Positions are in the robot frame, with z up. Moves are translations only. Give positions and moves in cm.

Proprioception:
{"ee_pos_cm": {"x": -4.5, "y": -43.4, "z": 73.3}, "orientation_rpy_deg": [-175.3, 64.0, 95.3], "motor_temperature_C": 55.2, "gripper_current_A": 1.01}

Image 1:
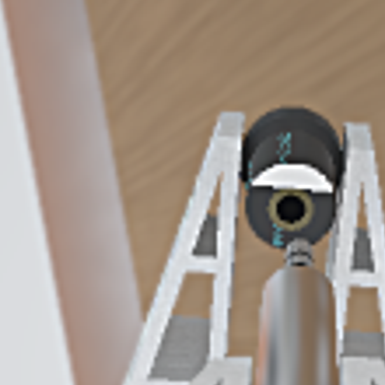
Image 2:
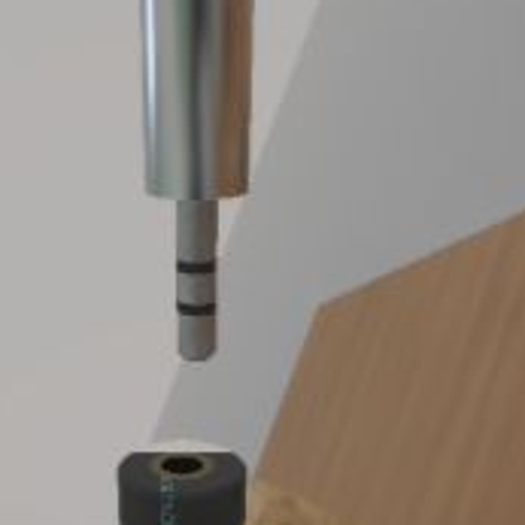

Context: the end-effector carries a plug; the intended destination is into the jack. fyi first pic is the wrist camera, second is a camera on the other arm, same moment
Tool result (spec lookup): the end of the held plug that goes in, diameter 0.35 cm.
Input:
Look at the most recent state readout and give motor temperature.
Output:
55.2 C
